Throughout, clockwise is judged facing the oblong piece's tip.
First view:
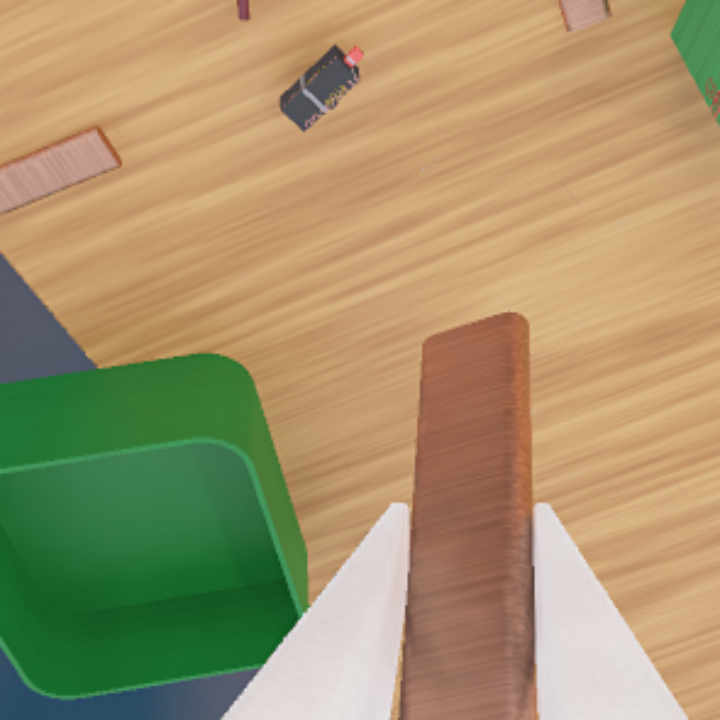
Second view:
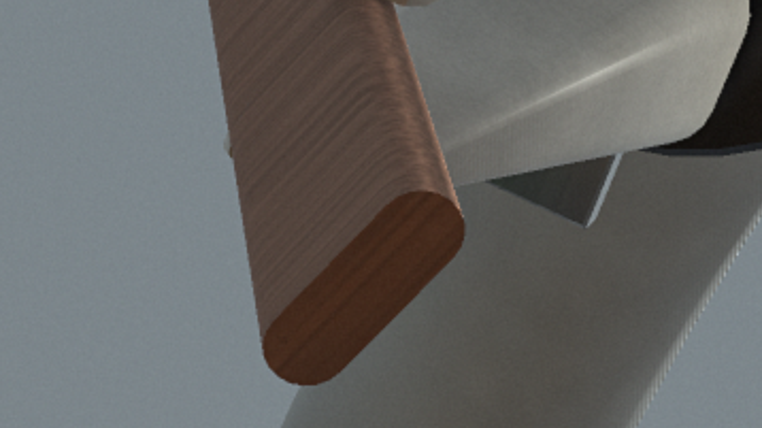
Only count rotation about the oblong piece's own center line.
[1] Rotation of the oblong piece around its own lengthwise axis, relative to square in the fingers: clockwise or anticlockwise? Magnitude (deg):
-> 23 degrees clockwise
